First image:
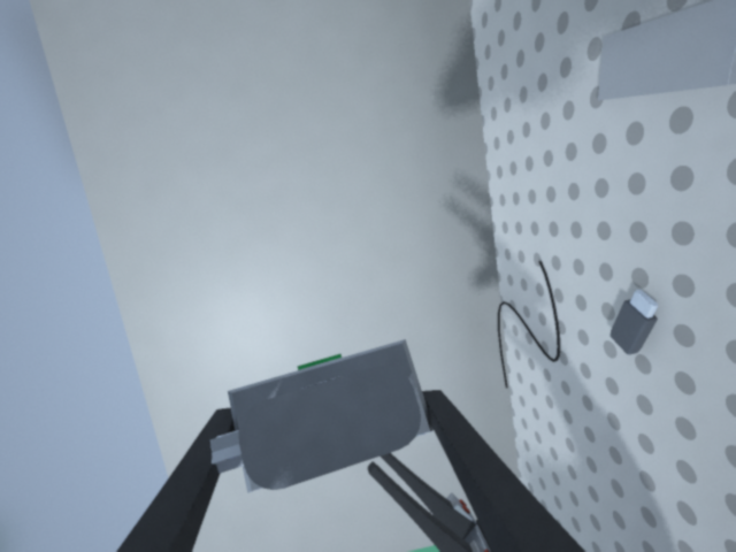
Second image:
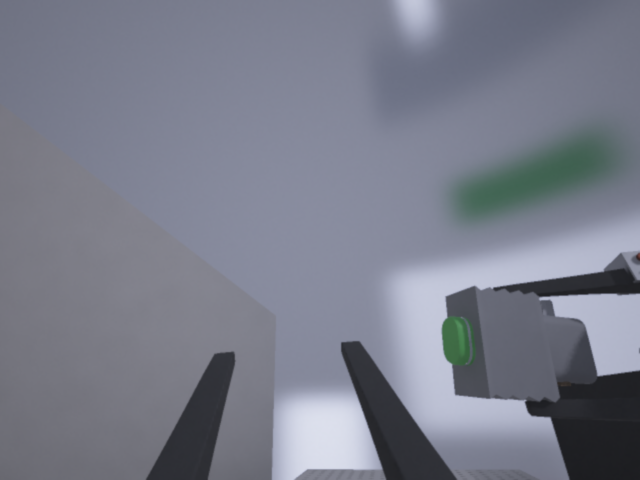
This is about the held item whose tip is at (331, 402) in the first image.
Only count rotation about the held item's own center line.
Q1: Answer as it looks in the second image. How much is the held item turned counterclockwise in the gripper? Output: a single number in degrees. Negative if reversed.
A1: -12

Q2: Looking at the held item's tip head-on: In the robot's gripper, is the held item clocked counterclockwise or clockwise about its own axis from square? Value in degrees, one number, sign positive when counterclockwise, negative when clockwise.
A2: -12
